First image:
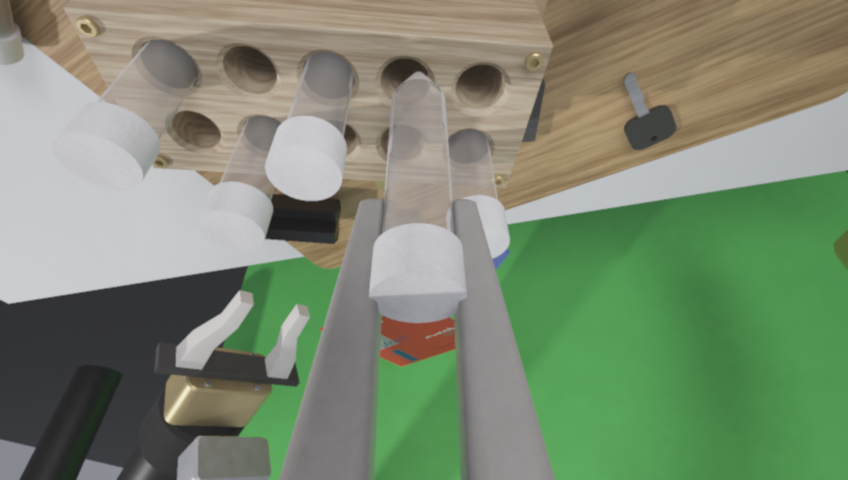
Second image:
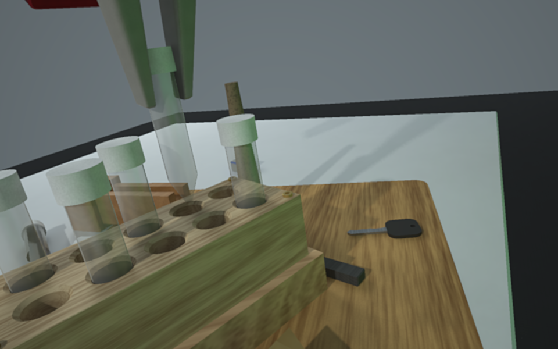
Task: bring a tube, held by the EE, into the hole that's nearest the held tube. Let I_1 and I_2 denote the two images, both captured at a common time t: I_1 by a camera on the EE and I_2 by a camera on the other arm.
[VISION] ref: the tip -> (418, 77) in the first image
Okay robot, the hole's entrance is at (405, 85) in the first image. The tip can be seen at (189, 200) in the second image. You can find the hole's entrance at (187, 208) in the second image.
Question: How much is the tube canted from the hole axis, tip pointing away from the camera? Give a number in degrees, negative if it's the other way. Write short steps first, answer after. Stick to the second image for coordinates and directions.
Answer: If it were straight, the tube would be seen about 69° from end-on
It's seen about 69° from end-on
Its back end leans 69 - 69 = 0°
So: 0
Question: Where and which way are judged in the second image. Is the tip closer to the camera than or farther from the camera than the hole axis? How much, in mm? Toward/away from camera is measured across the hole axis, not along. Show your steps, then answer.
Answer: The second image: tip at (189, 200), hole at (187, 208)
The first image: tip at (418, 77), hole at (405, 85)
Let g be the gap along the axis, d the offset away from the second image's camera, and s the offset to the right in the second image
s ≈ 2.2 mm
In the second image it looks 4.4 mm out along the axis: 0.93 g + 0.37 d = 4.4
In the first image it looks -2.9 mm out along the axis: 0.52 g - 0.77 d + 0.37 s = -2.9
Solving: g = 2.2 mm, d = 6.3 mm
So: 6.3 mm farther
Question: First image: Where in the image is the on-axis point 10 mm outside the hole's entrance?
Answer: (404, 100)
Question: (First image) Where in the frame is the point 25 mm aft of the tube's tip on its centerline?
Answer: (418, 118)
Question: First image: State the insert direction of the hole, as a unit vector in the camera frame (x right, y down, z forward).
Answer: [-0.01, -0.78, 0.62]
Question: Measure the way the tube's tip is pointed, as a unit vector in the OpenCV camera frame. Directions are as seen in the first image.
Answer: [-0.01, -0.78, 0.62]
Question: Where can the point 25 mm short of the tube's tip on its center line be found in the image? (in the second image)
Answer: (179, 164)
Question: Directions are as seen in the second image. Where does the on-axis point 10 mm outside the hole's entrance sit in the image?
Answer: (183, 193)
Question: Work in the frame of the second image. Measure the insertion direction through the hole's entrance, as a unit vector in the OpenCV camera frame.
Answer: [0.14, 0.93, 0.34]
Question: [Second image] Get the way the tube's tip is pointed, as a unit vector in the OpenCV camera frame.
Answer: [0.14, 0.93, 0.34]
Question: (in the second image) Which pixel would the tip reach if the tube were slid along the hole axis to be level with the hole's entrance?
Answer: (189, 203)
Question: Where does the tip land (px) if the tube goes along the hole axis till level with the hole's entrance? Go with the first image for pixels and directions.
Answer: (418, 74)
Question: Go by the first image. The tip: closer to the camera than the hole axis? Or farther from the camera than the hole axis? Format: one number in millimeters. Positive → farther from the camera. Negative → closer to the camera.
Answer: -4.6
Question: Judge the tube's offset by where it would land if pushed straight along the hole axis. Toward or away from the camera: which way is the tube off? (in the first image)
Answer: Toward the camera
